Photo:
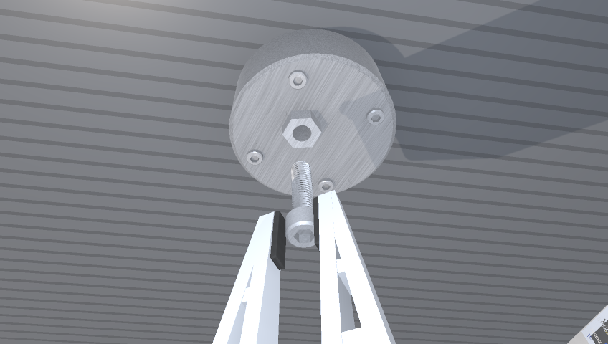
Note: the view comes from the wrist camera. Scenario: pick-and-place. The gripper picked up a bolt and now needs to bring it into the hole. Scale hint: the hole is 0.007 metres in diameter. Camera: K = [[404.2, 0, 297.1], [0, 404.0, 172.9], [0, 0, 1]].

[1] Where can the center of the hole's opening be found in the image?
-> [301, 133]
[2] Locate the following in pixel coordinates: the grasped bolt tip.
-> [301, 168]
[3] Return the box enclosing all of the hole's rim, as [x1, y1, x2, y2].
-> [292, 125, 311, 141]
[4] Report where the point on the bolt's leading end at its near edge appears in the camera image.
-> [300, 160]
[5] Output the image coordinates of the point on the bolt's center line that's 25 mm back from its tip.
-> [304, 228]
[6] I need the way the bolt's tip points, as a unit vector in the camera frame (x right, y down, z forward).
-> [-0.02, -0.61, 0.79]
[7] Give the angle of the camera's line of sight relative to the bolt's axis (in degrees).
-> 37°
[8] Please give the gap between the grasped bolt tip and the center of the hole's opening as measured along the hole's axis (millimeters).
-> 30.6 mm
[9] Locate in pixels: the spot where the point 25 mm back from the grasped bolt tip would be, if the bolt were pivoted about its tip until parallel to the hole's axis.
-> [304, 228]
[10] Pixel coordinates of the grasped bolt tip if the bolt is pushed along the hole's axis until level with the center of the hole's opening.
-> [298, 116]
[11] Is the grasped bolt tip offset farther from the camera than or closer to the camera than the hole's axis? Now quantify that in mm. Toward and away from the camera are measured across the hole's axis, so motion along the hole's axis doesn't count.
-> closer, 7.1 mm
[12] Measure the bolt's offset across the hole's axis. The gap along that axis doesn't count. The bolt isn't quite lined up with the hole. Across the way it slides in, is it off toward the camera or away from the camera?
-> toward
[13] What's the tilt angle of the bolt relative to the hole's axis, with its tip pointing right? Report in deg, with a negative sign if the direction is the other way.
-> 0
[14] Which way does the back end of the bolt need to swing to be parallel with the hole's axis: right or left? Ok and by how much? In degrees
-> 0°
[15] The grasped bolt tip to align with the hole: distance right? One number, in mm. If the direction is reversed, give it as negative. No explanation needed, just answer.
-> 0.9
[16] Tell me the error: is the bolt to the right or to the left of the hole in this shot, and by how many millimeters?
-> To the left, 0.9 millimeters
